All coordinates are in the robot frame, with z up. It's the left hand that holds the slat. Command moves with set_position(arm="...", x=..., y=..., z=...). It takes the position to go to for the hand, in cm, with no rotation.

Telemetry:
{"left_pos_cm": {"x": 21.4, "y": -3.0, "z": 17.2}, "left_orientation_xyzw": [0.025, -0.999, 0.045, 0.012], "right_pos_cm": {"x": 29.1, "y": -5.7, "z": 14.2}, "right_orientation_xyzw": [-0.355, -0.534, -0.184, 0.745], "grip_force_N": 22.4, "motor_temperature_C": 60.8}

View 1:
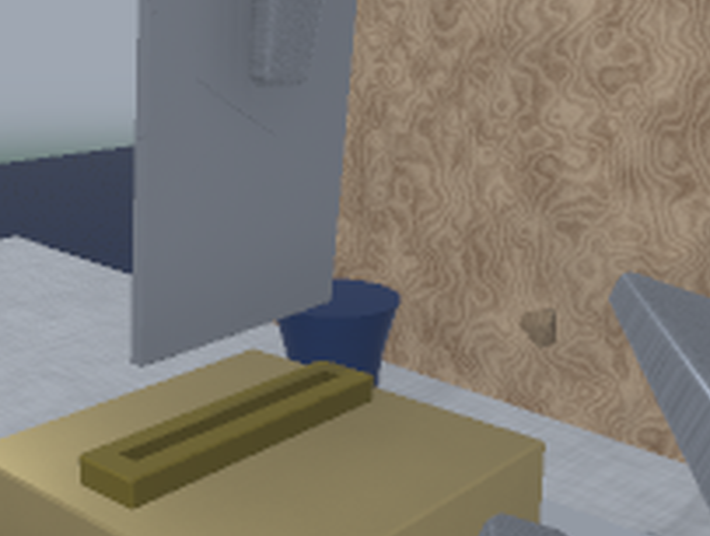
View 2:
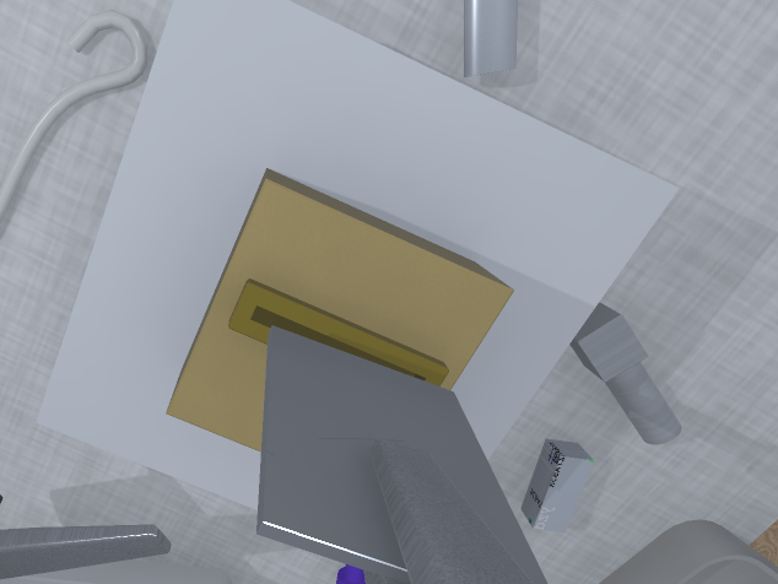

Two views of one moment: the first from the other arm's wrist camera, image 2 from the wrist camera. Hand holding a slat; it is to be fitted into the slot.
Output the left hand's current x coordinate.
21.4 cm
